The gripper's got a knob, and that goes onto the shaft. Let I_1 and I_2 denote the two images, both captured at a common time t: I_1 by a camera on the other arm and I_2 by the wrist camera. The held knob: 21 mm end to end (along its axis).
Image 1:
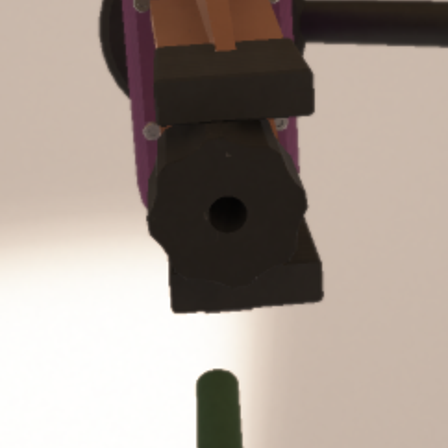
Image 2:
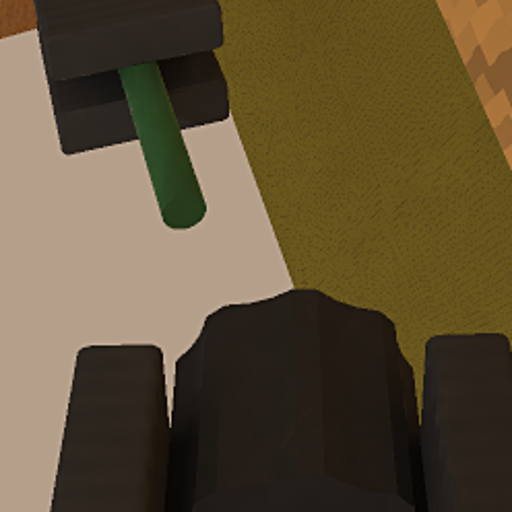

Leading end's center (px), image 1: (227, 214)
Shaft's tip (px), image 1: (217, 384)
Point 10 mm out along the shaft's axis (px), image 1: (215, 333)
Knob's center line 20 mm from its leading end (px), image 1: (220, 175)
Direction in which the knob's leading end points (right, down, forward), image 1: [0.08, 0.21, -0.97]
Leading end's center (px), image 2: (294, 369)
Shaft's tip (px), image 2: (184, 212)
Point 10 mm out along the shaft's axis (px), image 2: (202, 266)
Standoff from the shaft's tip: 31 mm
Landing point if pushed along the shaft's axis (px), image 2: (225, 185)
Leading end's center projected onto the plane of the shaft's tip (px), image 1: (237, 352)
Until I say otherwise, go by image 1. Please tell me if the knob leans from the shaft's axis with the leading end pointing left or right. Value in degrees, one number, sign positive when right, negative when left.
+2
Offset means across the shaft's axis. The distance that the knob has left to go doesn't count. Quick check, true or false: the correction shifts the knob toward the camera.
False
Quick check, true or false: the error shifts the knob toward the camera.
True
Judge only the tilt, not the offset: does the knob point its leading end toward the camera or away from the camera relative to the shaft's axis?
Toward
